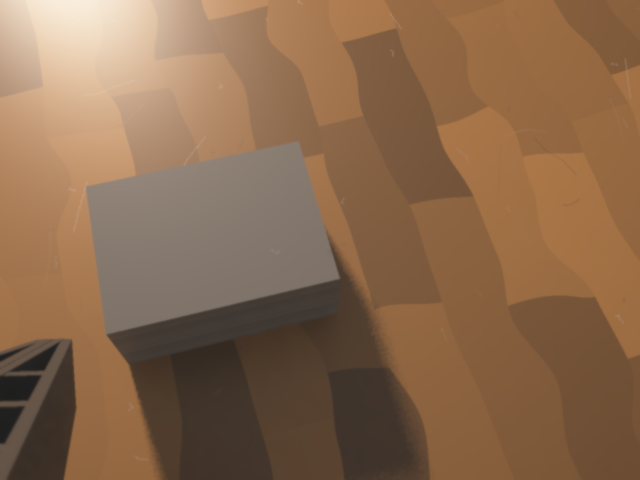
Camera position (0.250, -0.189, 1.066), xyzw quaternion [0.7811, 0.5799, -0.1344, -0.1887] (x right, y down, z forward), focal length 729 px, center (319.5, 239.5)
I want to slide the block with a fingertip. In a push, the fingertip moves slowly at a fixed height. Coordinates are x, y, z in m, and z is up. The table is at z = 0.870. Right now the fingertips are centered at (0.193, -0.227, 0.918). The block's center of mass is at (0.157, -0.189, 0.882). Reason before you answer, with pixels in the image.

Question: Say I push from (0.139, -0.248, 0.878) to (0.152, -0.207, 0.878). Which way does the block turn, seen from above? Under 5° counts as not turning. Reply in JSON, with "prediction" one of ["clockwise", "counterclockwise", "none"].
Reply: Center of mass: (214, 251)
Path: (0, 257) to (152, 258)
The line of the push goes through the center of mass.
That leaves almost no lever to turn it.
Answer: {"prediction": "none"}
